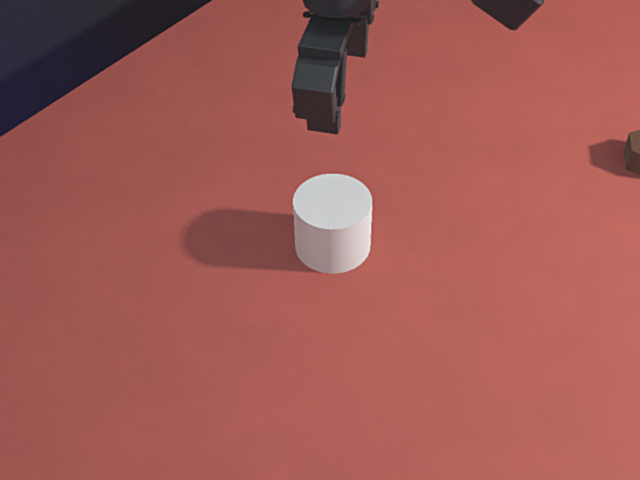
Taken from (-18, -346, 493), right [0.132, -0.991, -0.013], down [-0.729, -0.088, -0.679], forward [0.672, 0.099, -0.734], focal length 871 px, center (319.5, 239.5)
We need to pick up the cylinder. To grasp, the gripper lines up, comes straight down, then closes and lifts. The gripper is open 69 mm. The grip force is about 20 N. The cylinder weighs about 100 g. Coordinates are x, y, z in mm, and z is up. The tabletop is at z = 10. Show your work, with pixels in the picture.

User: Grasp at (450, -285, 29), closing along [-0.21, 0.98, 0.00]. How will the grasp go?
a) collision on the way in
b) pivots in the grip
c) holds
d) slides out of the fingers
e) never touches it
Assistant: Open fingertips: (284, 201) and (374, 195)
Their height above the table: 19 mm
Way in: clear.
The fingers overlap it by 28 mm from their tips.
They meet a corner or a slope.
That's too steep for friction to hold.
Answer: d
